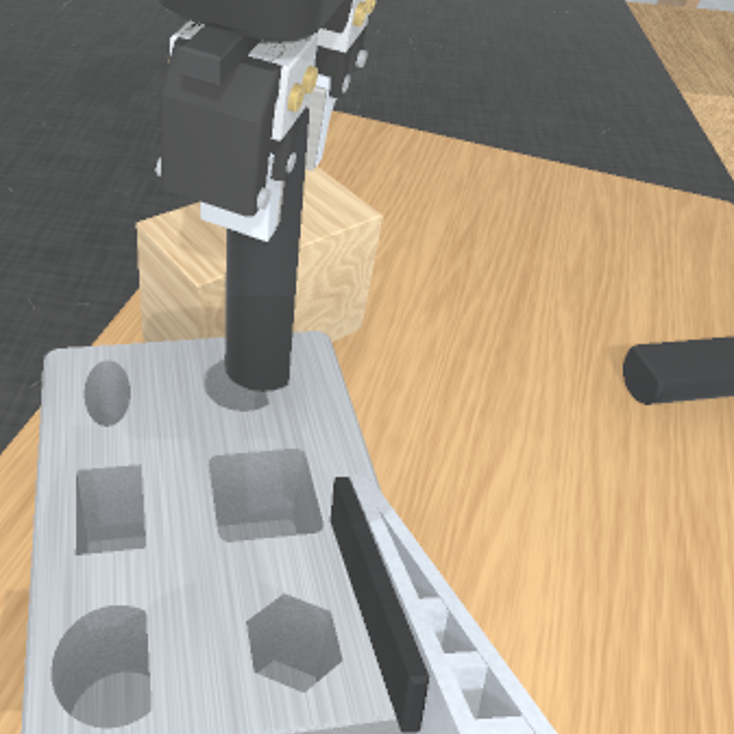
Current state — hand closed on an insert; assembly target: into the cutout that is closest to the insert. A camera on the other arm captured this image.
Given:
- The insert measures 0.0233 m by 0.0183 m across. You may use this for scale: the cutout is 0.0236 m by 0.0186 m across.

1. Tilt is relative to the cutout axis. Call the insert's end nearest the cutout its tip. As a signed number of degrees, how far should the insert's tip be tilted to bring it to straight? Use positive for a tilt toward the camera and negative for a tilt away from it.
-5°
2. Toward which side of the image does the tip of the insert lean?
Right
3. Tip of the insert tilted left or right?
Right
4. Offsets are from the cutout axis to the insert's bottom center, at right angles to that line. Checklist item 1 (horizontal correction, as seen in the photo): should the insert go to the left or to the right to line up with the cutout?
Left
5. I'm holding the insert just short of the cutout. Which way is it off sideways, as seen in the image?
Right.
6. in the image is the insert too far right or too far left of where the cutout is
too far right
